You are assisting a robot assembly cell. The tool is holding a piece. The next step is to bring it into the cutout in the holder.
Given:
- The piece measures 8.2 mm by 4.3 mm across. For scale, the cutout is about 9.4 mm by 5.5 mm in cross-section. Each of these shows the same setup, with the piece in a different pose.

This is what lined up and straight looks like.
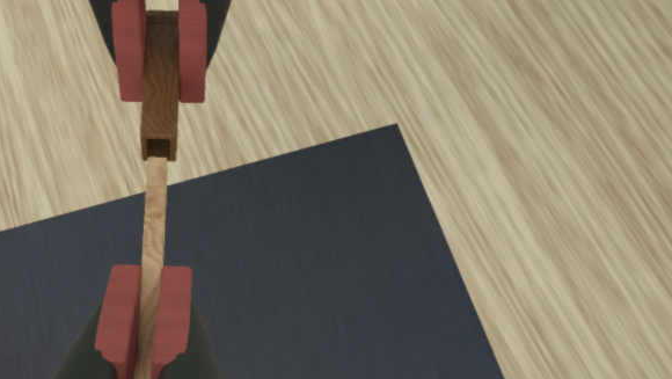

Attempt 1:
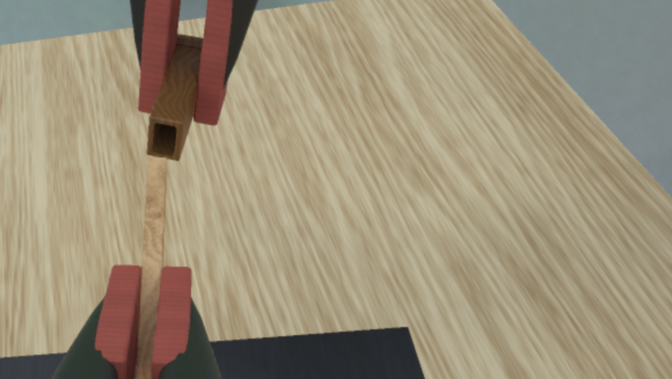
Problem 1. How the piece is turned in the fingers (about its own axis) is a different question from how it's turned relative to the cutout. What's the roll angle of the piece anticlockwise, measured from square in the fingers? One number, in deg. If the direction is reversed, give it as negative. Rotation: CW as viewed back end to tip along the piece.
0.0

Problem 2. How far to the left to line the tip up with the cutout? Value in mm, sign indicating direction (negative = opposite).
1

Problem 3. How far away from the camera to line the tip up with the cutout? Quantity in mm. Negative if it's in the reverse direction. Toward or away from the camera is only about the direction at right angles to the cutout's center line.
0

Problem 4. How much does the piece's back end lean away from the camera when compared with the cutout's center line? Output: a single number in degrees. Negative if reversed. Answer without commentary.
17.7
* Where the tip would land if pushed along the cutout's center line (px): (166, 140)
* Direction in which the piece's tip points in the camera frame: [0.04, -0.90, 0.43]

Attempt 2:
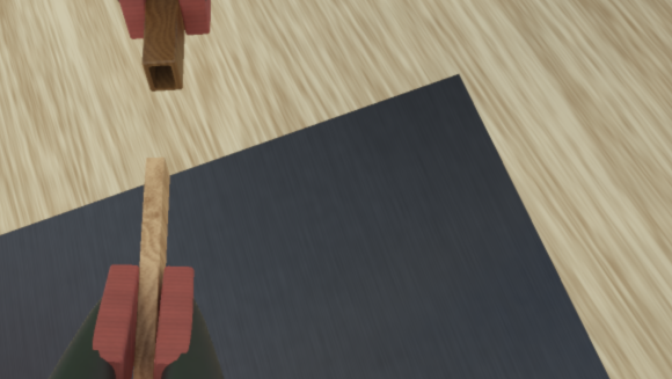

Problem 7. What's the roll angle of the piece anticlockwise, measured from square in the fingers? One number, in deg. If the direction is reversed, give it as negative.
8.1

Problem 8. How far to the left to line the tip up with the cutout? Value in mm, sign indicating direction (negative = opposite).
0

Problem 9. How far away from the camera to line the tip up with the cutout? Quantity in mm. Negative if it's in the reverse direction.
0

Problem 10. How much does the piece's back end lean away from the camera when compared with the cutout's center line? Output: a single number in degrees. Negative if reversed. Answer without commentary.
0.0
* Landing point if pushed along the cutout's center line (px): (162, 77)
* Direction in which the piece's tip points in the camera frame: [0.04, -0.90, 0.43]

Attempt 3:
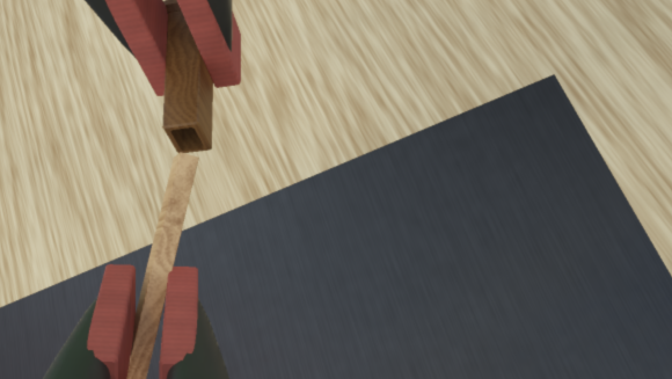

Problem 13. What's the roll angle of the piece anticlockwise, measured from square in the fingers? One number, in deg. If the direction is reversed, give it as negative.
-11.9

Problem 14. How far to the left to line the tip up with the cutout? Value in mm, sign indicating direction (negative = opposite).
0

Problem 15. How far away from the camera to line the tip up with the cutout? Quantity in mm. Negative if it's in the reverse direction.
2

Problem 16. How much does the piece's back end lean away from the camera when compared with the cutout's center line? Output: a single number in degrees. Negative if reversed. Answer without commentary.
18.7
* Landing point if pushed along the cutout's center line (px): (186, 135)
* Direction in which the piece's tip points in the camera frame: [0.23, -0.97, 0.11]

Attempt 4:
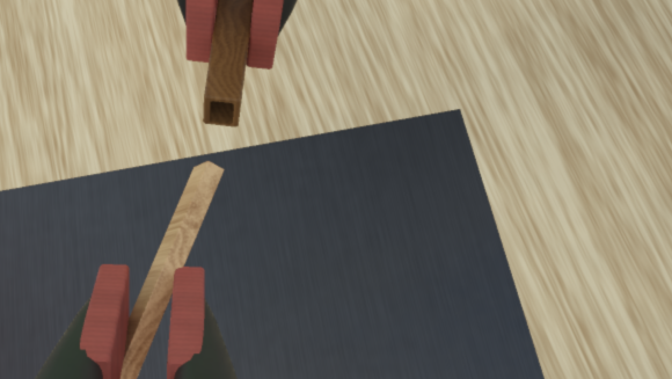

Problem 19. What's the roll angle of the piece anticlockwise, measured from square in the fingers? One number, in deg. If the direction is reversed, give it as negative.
-24.6

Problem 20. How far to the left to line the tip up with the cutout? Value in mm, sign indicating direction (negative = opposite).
-1

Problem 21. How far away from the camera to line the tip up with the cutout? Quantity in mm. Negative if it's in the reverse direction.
-4

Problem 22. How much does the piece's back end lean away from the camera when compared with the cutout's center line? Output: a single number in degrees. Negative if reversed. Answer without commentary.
6.0
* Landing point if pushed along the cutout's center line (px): (215, 120)
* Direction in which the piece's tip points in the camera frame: [0.38, -0.88, 0.27]

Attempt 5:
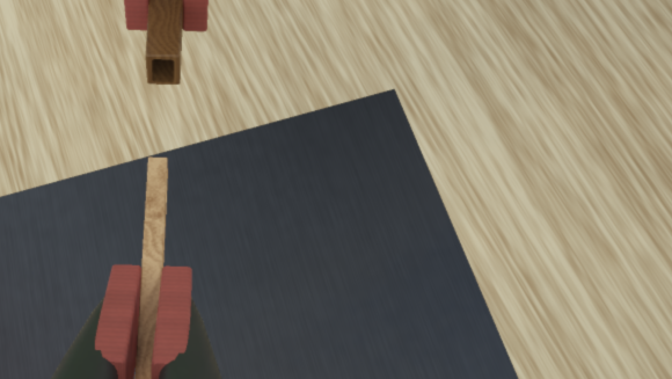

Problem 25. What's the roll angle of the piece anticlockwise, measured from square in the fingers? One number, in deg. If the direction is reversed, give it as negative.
0.0

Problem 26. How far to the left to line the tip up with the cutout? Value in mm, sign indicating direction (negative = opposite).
0

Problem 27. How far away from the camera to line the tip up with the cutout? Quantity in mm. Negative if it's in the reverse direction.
0

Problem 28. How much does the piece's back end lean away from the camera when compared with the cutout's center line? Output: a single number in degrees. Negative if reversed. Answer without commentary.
-0.1
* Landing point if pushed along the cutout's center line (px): (163, 71)
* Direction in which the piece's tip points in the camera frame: [0.05, -0.90, 0.43]

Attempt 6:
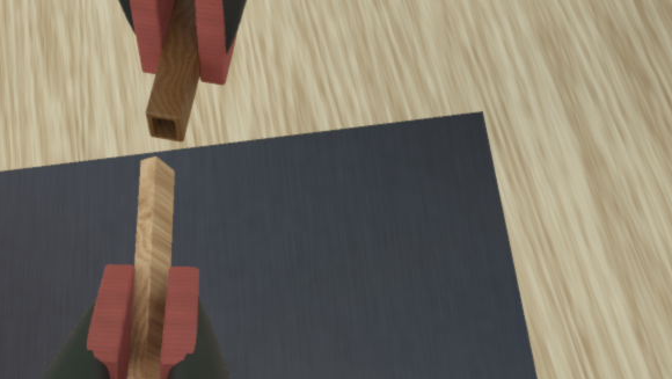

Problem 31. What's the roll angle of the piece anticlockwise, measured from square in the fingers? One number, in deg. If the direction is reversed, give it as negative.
30.9

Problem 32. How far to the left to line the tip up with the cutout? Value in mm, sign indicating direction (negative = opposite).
1

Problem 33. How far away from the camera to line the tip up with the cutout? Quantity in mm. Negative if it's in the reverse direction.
-3

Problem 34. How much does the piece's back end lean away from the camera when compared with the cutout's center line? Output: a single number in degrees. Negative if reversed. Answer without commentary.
-6.4
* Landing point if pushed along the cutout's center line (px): (166, 134)
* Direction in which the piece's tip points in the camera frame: [0.04, -0.90, 0.43]

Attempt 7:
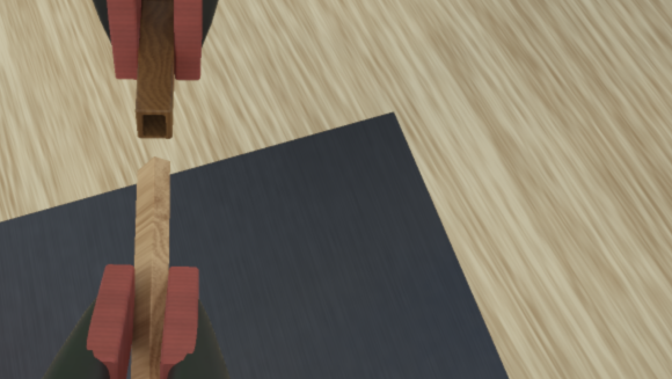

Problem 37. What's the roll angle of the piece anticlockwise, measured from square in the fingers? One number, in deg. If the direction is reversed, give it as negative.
-31.5

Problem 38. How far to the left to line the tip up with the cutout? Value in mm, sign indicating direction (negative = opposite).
0

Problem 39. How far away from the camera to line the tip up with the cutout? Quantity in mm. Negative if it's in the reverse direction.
-4

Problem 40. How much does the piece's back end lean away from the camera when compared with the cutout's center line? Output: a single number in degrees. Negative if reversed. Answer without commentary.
-0.2
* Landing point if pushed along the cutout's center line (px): (155, 134)
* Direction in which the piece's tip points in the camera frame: [0.02, -0.90, 0.43]
